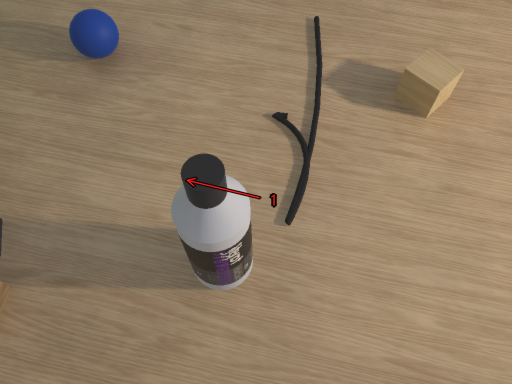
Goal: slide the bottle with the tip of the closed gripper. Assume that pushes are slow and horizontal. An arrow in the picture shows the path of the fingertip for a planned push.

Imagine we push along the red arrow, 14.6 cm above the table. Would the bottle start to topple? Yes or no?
Yes
